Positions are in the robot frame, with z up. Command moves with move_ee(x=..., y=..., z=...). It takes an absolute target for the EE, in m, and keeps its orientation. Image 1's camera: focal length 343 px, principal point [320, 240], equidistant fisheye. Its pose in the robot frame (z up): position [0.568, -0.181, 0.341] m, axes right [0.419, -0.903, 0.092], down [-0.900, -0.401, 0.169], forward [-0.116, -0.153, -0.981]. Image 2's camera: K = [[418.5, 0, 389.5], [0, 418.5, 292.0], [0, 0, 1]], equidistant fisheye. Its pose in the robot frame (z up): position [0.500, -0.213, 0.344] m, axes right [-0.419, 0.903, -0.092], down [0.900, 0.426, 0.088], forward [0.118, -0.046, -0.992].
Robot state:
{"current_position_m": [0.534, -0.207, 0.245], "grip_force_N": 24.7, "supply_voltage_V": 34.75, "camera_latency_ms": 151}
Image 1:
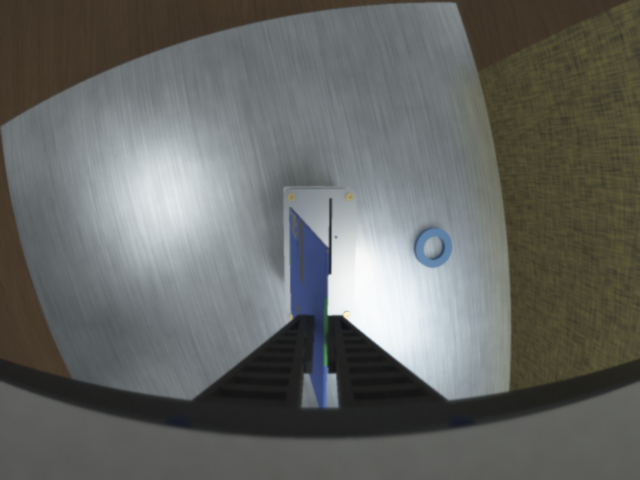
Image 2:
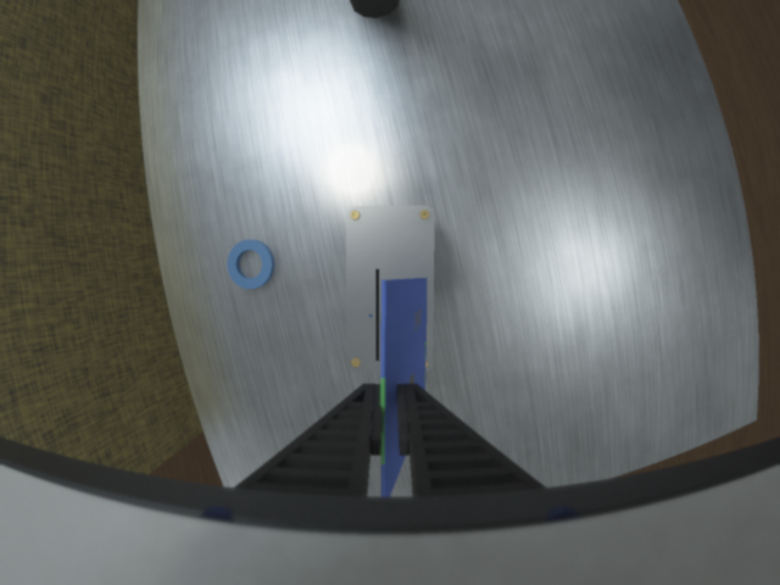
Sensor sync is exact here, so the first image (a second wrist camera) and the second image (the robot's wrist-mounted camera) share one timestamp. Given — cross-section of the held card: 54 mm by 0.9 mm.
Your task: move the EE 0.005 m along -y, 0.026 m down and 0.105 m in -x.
move_ee(x=0.429, y=-0.212, z=0.219)
